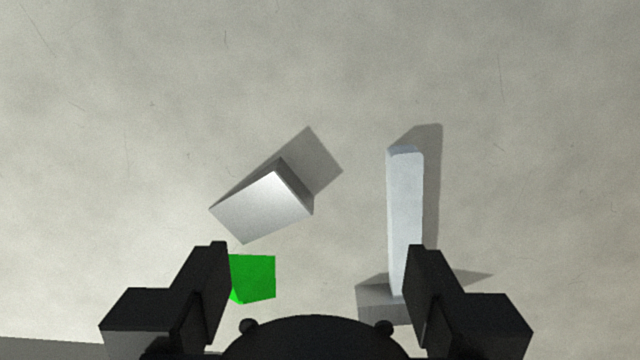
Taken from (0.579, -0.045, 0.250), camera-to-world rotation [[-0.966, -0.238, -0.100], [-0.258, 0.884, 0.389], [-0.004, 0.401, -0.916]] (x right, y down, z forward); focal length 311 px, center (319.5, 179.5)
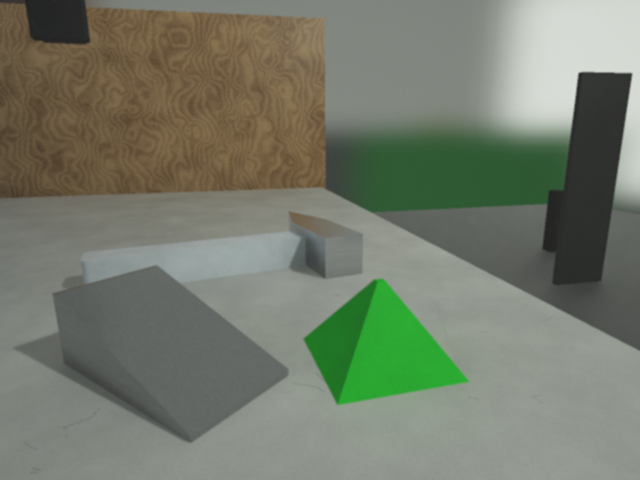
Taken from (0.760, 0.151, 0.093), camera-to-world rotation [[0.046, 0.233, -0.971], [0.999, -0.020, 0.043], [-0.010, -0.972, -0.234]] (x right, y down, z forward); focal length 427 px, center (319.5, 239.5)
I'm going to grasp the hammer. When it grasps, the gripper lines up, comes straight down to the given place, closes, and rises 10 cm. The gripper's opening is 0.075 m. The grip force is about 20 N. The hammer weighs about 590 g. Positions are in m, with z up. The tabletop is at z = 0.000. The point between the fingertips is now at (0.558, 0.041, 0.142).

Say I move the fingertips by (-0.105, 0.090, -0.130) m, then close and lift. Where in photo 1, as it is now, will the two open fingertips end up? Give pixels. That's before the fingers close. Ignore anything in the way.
(362, 272) and (440, 273)

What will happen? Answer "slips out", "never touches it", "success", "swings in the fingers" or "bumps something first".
success
